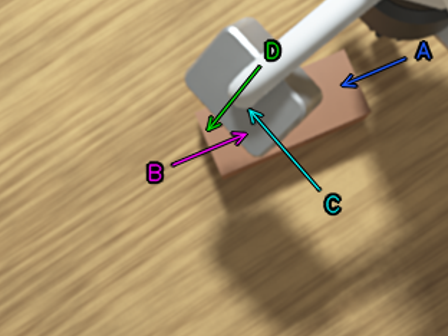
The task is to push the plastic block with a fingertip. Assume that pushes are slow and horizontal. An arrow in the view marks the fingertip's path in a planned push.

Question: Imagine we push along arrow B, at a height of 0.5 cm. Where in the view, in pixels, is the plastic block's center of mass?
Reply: (282, 116)

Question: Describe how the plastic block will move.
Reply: It slides along with almost no turn.
